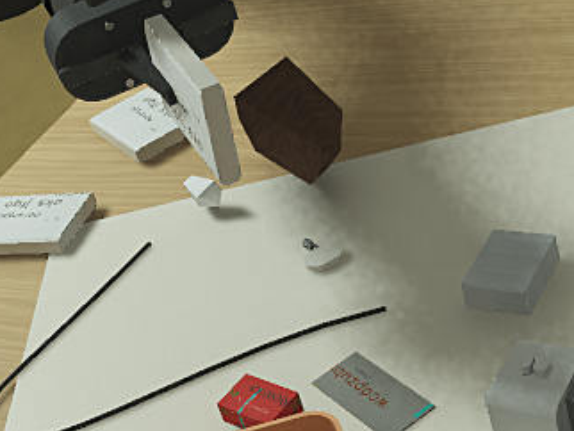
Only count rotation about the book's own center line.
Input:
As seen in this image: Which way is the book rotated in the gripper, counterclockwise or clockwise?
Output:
clockwise

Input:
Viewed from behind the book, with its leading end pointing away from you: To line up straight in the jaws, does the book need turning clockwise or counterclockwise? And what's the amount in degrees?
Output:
clockwise, 4°

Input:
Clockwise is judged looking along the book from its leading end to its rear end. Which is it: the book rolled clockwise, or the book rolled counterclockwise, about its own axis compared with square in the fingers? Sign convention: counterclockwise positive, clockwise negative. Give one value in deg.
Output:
-4
